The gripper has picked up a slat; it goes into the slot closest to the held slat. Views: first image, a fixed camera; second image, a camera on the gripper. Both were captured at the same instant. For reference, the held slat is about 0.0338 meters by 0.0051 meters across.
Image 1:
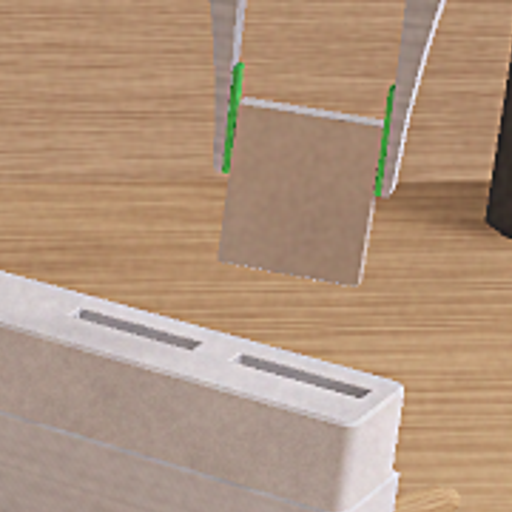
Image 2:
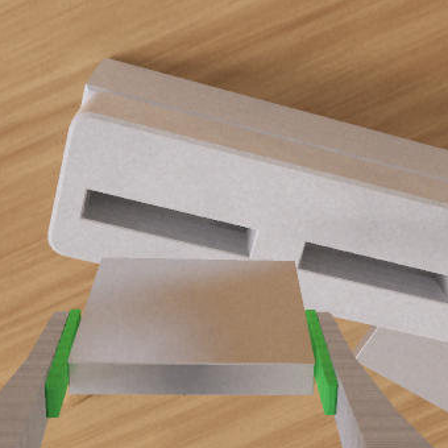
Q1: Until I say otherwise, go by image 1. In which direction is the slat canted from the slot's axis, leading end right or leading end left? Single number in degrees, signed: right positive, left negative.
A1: -1

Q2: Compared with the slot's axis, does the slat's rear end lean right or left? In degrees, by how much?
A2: right, 1°

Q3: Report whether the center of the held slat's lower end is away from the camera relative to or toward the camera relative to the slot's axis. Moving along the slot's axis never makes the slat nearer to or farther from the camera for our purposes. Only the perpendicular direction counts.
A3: away

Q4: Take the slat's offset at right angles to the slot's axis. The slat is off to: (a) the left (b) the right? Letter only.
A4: a

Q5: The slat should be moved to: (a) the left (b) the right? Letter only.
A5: b

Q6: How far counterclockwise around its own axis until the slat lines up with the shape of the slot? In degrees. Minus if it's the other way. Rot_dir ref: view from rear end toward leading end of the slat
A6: -13

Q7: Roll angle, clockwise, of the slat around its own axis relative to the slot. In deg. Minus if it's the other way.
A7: -13

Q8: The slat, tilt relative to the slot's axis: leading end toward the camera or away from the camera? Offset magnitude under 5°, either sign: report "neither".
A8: neither
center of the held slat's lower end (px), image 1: (289,271)
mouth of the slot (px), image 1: (299,375)
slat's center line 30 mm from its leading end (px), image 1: (307,148)
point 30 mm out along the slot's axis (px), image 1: (315,257)
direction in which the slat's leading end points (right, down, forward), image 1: [-0.05, 0.85, 0.52]
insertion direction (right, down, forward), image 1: [-0.02, 0.85, 0.53]
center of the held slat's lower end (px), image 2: (199,272)
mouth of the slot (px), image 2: (170,224)
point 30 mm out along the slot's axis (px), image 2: (164,279)
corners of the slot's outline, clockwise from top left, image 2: (87,189), (257,230), (249,257), (81,218)
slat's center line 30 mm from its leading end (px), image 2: (194,350)
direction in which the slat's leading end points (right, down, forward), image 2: [-0.08, -0.39, 0.92]
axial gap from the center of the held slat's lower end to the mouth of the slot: 25.3 mm
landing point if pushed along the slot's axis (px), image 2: (199,227)
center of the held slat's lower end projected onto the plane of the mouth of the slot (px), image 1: (276,370)

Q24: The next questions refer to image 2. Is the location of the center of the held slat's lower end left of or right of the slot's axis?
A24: right

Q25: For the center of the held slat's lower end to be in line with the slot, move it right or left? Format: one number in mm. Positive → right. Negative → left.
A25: -5.9
